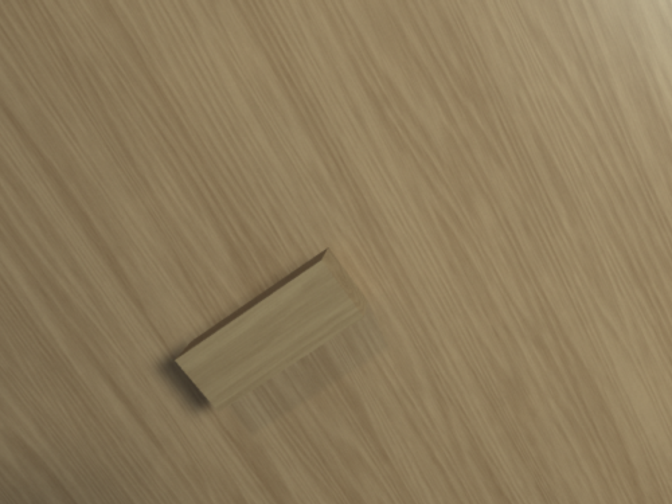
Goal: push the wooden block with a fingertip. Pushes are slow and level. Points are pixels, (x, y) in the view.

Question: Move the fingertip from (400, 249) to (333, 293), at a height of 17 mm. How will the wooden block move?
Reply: It slides along with almost no turn.
